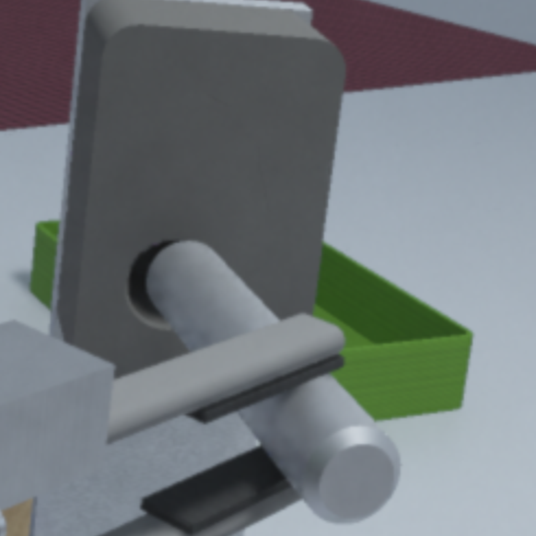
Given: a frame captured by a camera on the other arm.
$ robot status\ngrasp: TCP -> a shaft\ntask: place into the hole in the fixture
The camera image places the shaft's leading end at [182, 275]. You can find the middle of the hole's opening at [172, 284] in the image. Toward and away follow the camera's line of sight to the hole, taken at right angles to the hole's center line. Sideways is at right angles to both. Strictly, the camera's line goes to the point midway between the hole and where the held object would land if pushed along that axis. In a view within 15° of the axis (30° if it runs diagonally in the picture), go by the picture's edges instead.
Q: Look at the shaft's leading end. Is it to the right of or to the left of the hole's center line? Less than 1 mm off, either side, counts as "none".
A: Right
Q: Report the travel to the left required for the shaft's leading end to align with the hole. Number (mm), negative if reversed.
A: 2.6
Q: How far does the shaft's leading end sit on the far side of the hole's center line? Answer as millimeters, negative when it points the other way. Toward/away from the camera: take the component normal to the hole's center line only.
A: -2.8
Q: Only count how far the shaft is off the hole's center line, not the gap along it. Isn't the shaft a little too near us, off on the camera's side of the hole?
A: Yes
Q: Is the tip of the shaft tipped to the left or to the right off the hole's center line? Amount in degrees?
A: Left, 6.2°
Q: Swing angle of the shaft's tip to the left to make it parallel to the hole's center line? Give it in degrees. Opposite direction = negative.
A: -6.2
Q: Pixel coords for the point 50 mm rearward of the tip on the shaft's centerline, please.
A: [260, 367]
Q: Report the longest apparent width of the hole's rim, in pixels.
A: 91 px
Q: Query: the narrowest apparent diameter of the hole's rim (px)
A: 83 px
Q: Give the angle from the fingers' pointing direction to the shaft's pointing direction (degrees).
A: 57.3°
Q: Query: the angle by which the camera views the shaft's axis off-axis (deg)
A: 25.4°
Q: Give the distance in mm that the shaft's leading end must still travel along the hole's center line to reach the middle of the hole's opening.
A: 4.7 mm
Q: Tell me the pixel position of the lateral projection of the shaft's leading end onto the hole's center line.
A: [176, 292]
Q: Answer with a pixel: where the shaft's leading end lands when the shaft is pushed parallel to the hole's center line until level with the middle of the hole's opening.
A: [178, 267]
